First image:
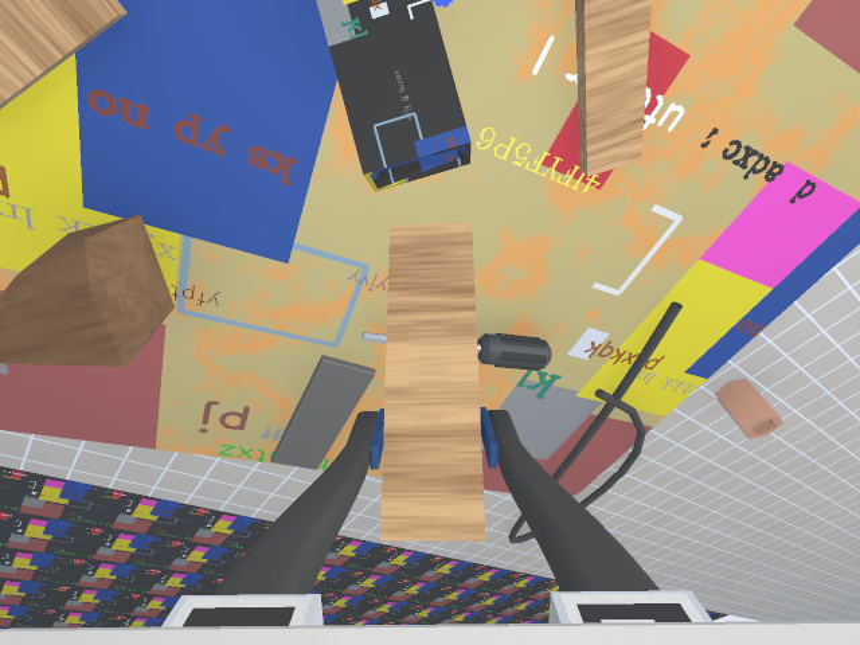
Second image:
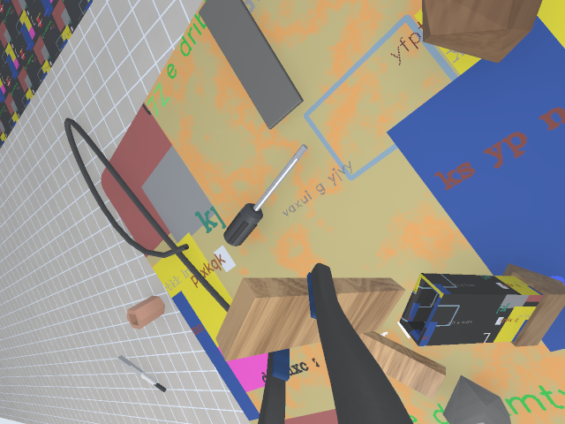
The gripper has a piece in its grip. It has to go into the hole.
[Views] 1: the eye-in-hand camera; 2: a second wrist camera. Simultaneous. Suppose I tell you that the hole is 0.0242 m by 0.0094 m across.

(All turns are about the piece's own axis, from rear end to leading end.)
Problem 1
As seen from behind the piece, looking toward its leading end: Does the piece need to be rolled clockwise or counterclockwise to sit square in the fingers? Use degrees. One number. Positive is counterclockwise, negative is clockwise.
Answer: -5
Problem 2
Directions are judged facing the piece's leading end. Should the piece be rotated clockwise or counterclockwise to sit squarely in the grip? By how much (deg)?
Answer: 5° counterclockwise
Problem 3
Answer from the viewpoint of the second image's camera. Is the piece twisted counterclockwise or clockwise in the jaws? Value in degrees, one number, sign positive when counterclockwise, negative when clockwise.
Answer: 5
